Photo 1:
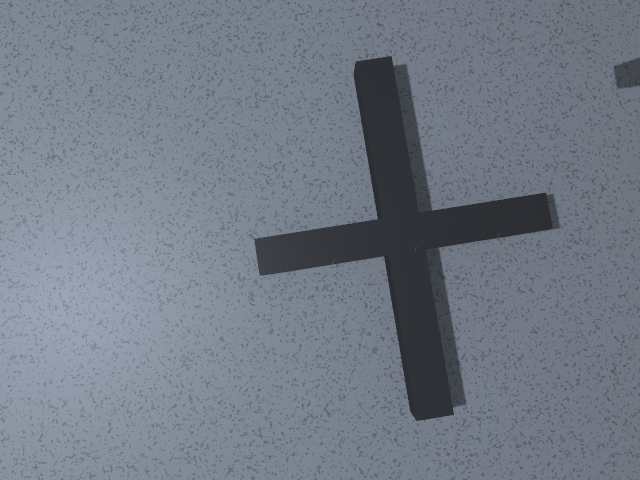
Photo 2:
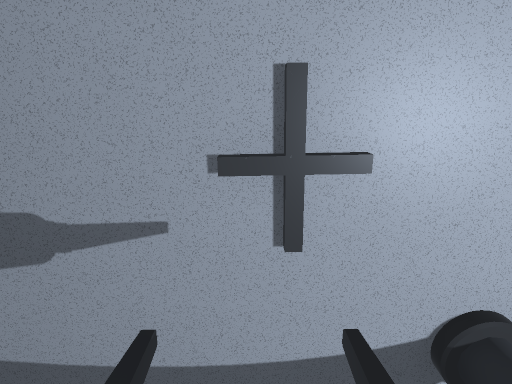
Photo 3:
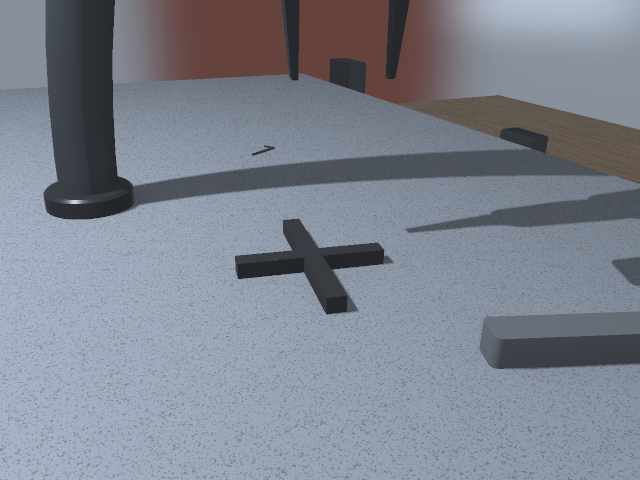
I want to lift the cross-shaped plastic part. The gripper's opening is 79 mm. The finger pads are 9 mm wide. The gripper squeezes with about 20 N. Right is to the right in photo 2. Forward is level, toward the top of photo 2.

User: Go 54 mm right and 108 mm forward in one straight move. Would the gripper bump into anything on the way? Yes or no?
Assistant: No
